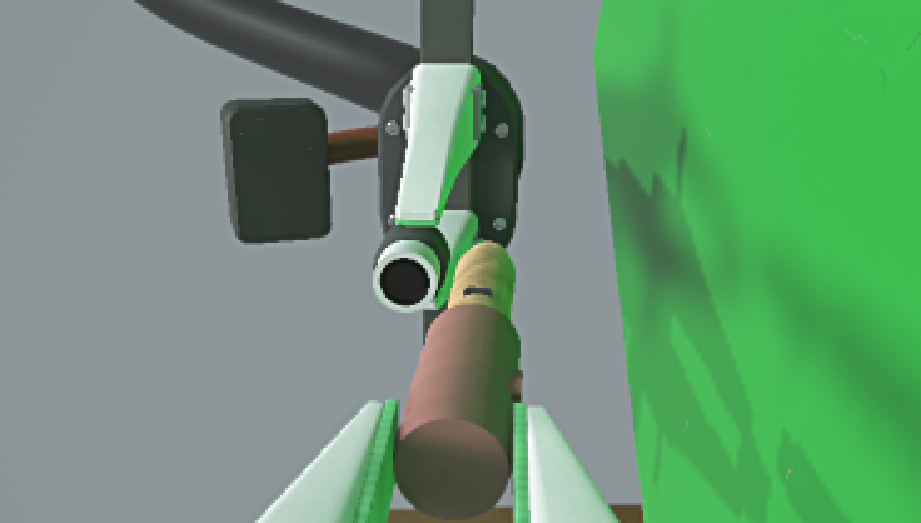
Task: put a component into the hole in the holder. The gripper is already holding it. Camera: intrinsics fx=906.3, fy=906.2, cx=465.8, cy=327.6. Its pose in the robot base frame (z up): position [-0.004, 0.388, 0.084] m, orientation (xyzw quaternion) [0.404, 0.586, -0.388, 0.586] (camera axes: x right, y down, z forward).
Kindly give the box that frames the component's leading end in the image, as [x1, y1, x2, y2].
[466, 242, 509, 283]
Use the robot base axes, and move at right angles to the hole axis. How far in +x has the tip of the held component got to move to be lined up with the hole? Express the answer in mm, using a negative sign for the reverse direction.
+5.5
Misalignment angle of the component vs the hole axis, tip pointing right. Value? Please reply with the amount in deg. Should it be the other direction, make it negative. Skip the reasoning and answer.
+1
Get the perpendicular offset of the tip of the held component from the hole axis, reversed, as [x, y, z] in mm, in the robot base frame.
[5.5, -1.5, 20.2]
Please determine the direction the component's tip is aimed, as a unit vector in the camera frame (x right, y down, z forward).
[0.08, -0.37, 0.93]
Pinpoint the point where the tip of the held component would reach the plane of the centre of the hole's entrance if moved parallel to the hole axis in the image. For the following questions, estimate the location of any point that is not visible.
(488, 261)
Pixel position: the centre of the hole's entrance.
(404, 282)
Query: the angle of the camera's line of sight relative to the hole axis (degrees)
20
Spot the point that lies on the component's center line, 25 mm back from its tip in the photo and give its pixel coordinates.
(481, 299)
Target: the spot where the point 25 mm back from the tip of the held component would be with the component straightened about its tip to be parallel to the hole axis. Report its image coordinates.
(483, 299)
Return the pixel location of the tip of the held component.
(488, 263)
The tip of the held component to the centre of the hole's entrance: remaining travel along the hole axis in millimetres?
1.5 mm
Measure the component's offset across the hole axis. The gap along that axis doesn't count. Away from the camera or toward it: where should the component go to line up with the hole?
Away from it
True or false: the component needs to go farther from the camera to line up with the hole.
True
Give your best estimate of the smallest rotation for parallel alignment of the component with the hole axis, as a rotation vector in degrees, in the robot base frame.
[-1, 0, 0]
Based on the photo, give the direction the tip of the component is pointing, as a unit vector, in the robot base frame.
[0.00, -1.00, -0.09]
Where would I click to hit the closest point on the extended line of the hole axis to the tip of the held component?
(404, 284)
